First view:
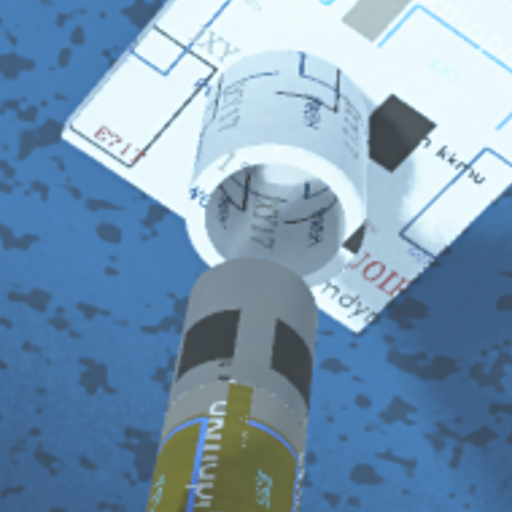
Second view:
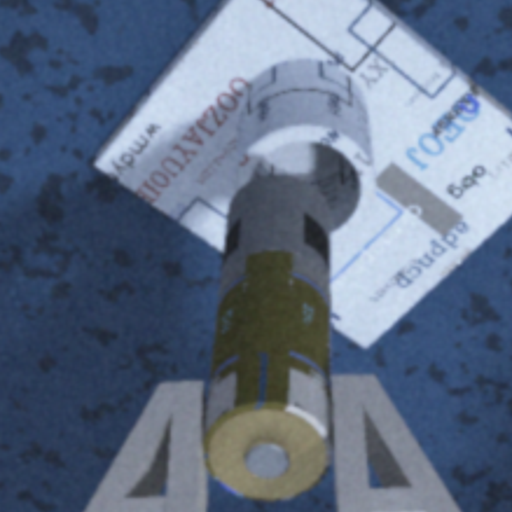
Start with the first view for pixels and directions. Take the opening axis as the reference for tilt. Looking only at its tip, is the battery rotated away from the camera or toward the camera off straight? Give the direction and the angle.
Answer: Toward the camera, 2°
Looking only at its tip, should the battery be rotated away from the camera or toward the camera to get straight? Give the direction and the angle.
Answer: Away from the camera, 2°
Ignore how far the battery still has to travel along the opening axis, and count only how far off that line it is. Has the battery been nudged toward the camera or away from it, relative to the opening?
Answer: Away from it
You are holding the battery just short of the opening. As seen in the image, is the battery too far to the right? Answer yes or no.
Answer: No
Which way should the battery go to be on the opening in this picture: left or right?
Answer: right
